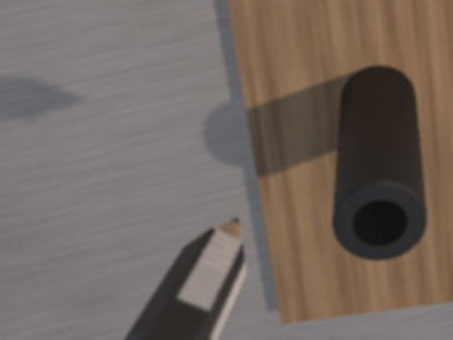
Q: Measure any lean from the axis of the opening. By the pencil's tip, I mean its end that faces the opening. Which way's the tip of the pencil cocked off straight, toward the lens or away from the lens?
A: Away

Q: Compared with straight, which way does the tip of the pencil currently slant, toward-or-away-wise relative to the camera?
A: Away from the camera

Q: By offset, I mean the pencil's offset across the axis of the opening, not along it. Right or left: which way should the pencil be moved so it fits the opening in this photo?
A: right

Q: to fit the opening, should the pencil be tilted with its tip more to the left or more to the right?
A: left

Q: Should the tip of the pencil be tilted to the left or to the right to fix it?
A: The tip should be tilted to the left.

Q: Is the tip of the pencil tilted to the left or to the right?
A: The tip is tilted to the right.

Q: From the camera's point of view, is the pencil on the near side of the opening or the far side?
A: The near side.
